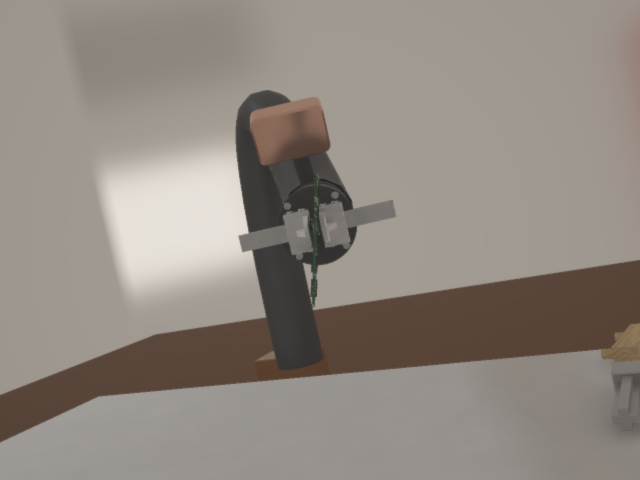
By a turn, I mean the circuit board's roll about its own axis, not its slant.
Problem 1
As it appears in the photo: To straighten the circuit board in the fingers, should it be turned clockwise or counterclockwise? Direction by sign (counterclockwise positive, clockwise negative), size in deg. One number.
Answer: 15
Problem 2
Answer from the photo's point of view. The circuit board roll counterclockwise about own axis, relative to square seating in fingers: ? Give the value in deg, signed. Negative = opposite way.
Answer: -15
